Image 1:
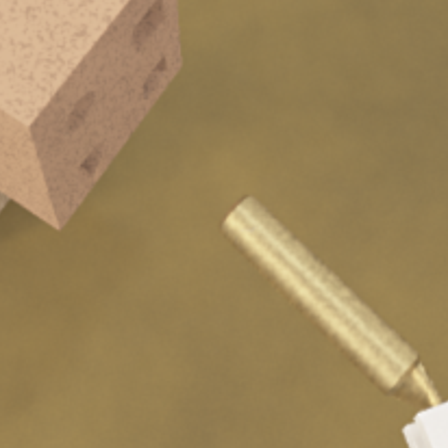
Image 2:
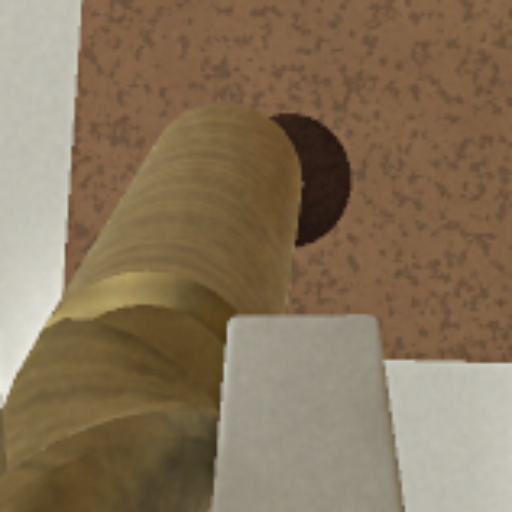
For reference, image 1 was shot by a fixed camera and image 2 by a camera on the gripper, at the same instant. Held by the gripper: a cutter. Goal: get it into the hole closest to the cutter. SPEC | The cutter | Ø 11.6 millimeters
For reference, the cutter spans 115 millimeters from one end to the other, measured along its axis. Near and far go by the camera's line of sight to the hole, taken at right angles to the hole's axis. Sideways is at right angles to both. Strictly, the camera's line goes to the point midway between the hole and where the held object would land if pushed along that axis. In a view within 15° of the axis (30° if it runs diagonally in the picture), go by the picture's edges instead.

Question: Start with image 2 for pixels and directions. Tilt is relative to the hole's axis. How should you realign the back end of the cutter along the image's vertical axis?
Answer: Tilt it up
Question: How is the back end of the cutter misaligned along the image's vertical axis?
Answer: Tilted down
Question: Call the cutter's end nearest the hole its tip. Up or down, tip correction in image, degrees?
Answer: Down 11°
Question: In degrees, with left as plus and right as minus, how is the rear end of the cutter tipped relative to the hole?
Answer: -4°
